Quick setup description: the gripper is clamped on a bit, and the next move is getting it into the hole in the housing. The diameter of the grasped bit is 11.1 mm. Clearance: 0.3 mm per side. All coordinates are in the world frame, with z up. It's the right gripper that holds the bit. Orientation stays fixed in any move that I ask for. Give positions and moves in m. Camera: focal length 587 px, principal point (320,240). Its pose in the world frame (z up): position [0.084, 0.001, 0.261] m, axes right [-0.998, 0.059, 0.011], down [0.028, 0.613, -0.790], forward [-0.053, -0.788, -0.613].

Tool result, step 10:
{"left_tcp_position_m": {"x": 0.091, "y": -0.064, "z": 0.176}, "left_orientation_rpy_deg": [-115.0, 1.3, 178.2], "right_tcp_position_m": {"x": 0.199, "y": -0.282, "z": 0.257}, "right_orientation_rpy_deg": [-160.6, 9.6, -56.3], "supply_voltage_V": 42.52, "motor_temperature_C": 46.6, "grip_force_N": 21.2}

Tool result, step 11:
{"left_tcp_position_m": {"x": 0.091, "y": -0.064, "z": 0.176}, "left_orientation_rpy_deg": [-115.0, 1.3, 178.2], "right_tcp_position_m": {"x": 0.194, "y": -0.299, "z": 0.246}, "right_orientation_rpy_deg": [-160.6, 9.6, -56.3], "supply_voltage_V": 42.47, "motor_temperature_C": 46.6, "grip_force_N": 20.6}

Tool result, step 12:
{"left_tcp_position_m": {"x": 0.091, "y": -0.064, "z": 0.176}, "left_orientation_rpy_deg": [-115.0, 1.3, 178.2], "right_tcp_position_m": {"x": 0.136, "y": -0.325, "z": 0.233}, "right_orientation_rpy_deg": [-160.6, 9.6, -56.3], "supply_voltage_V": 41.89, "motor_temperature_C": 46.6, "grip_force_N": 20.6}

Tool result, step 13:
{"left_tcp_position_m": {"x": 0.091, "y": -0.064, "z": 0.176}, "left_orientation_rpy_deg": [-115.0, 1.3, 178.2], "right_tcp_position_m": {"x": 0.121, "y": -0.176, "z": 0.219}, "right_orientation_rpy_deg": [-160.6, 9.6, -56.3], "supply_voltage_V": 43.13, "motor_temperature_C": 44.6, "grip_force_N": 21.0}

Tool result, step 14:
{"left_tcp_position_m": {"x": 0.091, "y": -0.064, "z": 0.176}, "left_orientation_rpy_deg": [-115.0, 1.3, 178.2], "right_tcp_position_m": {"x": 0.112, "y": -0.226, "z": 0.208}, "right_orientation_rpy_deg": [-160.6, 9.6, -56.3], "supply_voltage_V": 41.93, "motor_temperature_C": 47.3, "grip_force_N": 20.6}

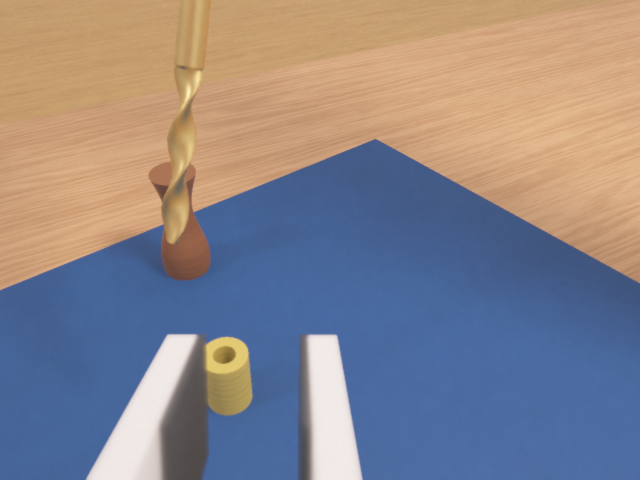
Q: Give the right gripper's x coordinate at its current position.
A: 0.112 m
